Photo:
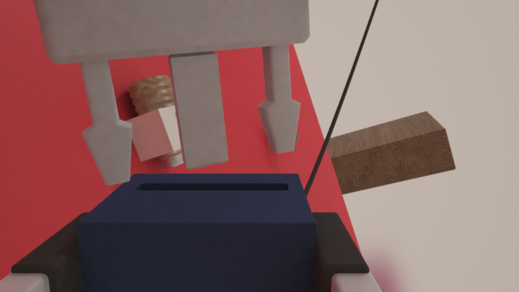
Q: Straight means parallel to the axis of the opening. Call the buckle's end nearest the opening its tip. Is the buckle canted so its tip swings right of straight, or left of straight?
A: Right
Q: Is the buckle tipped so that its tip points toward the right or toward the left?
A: Its tip points toward the right.
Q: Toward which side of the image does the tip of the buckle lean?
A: Right
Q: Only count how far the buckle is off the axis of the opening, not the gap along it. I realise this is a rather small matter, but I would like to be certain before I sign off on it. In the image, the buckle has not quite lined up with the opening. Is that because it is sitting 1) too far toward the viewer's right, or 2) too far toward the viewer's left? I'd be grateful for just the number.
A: 2
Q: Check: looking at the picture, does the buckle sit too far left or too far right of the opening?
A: Too far left
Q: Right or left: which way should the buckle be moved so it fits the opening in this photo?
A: right
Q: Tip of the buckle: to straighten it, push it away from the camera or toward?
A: Toward
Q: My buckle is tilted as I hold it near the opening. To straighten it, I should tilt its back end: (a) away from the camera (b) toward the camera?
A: a
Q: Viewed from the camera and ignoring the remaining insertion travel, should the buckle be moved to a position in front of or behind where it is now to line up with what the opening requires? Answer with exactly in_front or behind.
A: behind
